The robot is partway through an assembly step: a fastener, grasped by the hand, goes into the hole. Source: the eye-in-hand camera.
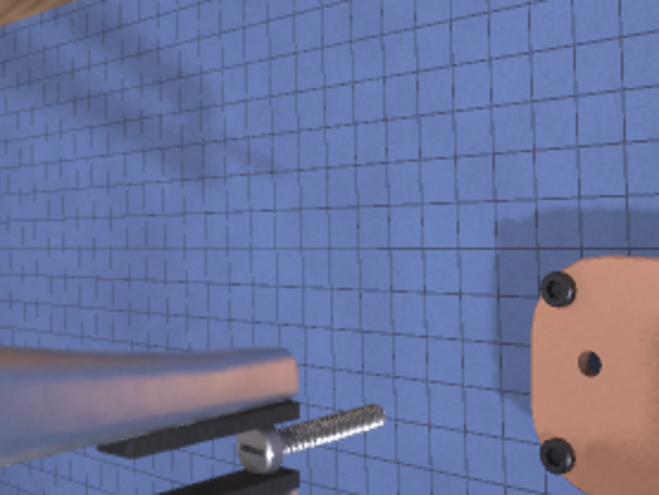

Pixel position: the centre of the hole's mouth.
(589, 363)

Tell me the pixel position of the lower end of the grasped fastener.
(376, 415)

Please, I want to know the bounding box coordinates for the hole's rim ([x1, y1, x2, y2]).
[577, 350, 601, 377]

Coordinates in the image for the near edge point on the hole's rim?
(600, 361)

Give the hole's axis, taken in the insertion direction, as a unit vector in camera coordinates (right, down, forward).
[0.76, -0.02, 0.65]

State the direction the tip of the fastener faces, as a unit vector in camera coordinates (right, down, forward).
[0.75, -0.05, 0.66]

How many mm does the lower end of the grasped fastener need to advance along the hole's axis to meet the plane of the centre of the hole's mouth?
44.3 mm

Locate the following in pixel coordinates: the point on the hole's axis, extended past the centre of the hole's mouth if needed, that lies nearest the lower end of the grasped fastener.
(386, 407)

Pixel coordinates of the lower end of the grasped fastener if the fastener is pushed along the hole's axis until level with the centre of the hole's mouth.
(579, 370)

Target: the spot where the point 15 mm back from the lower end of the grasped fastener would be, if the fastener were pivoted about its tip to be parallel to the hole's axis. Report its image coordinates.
(284, 435)

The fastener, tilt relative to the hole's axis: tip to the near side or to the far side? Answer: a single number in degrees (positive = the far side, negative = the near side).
1

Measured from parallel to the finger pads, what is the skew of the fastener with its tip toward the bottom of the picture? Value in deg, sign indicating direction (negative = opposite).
-3

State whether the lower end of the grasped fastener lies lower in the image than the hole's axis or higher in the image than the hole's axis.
lower

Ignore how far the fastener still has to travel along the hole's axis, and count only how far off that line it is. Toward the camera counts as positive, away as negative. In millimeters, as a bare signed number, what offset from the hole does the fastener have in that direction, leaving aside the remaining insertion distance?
-1.9

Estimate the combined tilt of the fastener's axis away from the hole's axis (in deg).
2
